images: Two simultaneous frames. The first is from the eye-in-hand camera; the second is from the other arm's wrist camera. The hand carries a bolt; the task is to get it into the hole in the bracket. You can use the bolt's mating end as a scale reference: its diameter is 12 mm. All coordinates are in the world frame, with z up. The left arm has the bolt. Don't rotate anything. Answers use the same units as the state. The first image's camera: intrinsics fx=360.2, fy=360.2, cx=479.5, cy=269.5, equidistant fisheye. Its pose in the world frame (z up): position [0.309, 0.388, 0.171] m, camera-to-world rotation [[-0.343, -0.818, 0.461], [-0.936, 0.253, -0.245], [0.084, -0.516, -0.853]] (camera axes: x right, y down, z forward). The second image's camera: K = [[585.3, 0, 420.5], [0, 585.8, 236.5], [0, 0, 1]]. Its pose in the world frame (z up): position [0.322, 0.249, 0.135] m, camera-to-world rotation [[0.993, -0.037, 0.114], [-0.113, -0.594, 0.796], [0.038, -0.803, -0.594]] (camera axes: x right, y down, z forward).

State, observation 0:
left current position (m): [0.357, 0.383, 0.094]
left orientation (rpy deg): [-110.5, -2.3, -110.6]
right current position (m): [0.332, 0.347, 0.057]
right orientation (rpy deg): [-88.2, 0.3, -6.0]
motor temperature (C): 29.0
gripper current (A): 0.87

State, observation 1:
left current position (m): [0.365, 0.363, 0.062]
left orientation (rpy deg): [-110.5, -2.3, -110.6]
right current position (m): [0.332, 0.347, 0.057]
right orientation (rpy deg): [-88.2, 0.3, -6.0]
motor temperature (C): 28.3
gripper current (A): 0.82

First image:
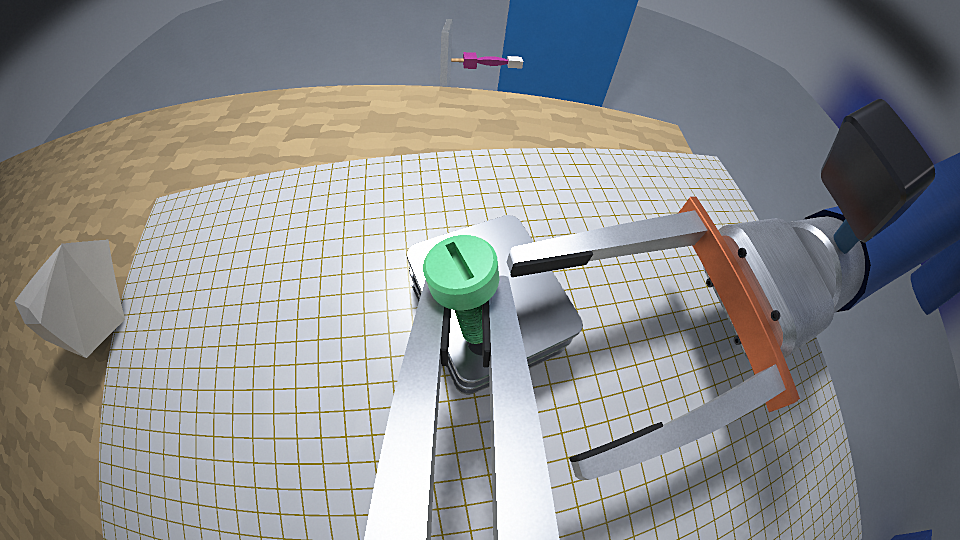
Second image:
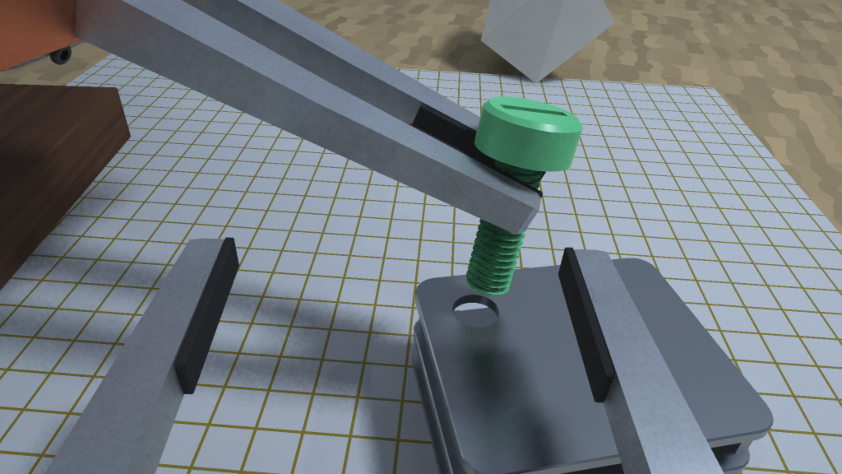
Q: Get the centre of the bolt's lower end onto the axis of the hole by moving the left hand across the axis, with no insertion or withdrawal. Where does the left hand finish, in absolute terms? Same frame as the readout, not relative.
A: [0.362, 0.361, 0.062]
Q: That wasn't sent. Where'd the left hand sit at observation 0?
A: [0.357, 0.383, 0.094]
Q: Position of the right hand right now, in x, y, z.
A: [0.332, 0.347, 0.057]
